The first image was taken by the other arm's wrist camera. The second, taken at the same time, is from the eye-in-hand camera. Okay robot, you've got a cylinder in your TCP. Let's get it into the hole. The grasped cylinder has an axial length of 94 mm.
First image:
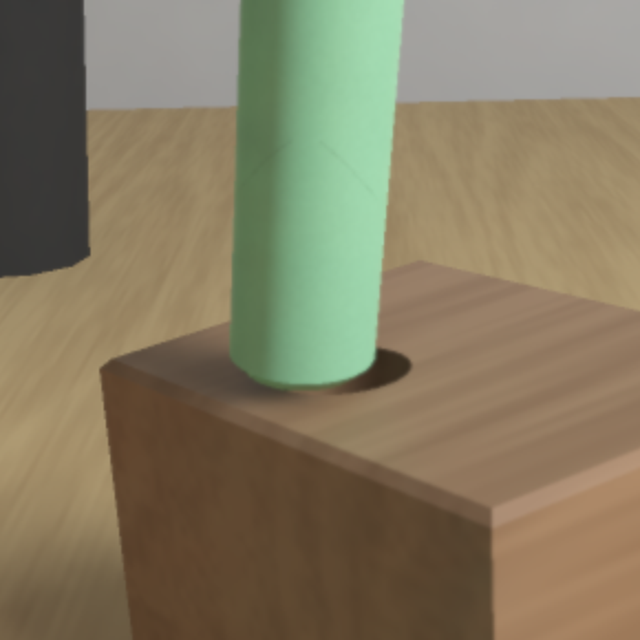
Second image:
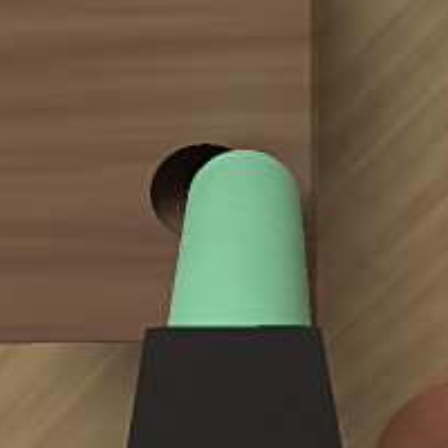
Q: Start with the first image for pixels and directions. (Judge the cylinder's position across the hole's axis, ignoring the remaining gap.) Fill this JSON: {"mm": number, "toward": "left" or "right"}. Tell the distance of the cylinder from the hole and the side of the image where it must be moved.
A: {"mm": 5.0, "toward": "right"}
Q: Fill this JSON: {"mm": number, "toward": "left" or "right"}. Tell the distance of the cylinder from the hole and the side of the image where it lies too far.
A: {"mm": 5.0, "toward": "left"}
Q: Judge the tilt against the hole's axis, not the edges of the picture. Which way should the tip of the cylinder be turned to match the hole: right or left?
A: Right
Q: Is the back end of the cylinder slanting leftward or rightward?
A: It slants rightward.
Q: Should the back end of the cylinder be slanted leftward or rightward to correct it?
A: It should be slanted leftward.
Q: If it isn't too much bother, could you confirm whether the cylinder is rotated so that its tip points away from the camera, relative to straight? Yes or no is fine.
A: Yes
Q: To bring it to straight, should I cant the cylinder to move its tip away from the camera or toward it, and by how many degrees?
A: Tip toward the camera, 6.7°
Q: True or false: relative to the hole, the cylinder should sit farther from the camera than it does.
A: True
